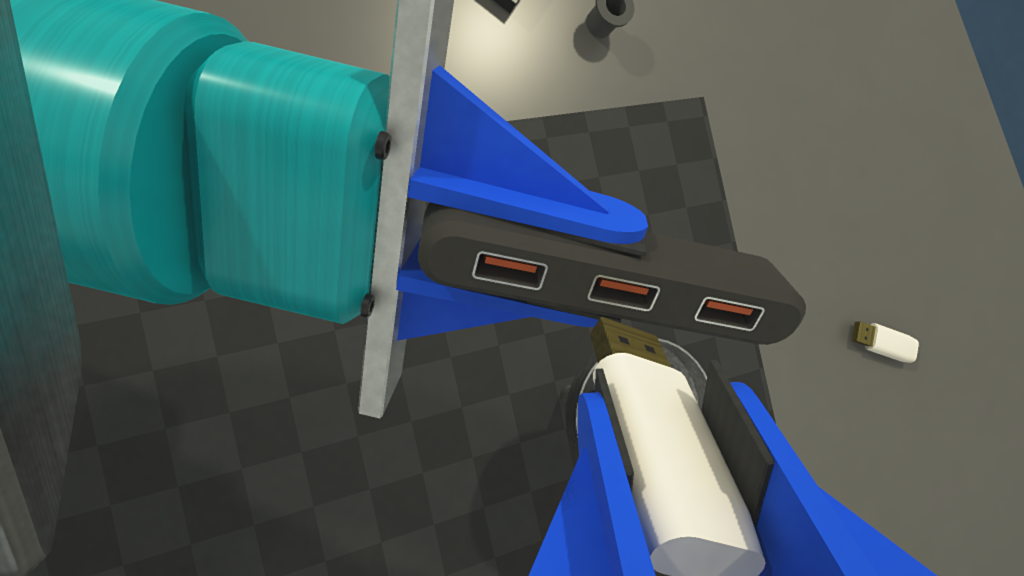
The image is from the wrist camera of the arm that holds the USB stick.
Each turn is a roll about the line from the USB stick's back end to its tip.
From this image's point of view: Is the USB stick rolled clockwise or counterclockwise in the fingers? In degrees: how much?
26.5 degrees clockwise
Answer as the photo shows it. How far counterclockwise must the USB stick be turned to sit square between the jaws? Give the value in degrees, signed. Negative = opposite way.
26.5
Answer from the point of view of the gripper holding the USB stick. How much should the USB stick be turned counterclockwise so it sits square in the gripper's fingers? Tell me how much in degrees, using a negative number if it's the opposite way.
26.5
